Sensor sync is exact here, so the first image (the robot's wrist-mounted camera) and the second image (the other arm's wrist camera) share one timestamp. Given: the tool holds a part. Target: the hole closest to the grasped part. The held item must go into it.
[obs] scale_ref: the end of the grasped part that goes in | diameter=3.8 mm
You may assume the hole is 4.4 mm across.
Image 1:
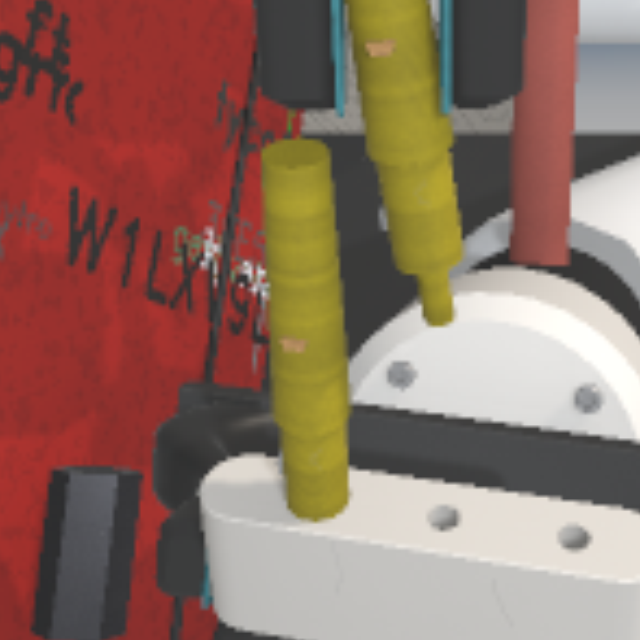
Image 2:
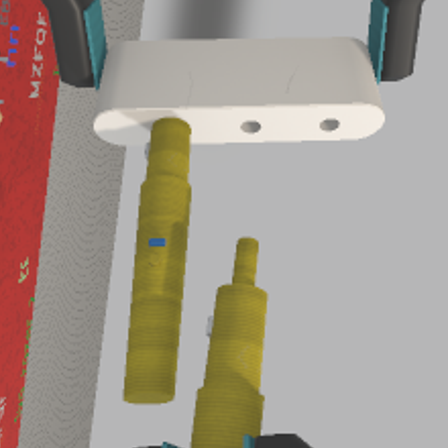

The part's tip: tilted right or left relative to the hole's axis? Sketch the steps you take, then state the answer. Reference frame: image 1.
Tip at (439, 318)
30 mm back along its center line: (401, 91)
If it were straight, that would be at (439, 89)
The difference has a component of 37.6 px left
At about 9.24 px/mm, that's 37.6 / 9.24 = 4.1 mm
Its back end leans asin(4.1 / 30) = 8° that way, so its tip points right
So: Right
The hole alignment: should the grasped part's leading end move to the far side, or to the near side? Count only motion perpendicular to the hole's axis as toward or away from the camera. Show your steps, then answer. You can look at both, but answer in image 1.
Image 1: tip at (439, 318), hole at (443, 517)
Image 2: tip at (248, 241), hole at (250, 127)
Let g be the gap along the axis, d the offset away from image 1's camera, and s the offset to the right in image 1
s ≈ -0.5 mm
In image 1 it looks 22.9 mm out along the axis: 0.71 g + 0.7 d = 22.9
In image 2 it looks 19.7 mm out along the axis: 0.79 g - 0.6 d - 0.11 s = 19.7
Solving: g = 28.1 mm, d = 4.2 mm
So: Near side
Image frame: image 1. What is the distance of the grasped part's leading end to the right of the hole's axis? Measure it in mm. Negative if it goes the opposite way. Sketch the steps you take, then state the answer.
Tip at (439, 318), hole at (443, 517)
Gap along the axis ≈ 28.0 mm
Pushed straight in, it lands at (439, 494)
Its miss has a component of 3.7 px left
Scale that way ≈ 7.69 px/mm
Offset = 3.7 / 7.69 = 0.5 mm
So: -0.5
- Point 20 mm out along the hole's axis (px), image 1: (443, 393)
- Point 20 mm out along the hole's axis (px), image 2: (254, 211)
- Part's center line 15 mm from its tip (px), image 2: (237, 332)
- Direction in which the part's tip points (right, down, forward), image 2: [0.09, -0.77, 0.63]
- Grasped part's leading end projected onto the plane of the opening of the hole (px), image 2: (244, 115)
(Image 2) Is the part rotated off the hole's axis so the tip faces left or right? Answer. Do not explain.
Right
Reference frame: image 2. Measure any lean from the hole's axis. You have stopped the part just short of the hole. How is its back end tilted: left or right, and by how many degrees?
Left, 8°
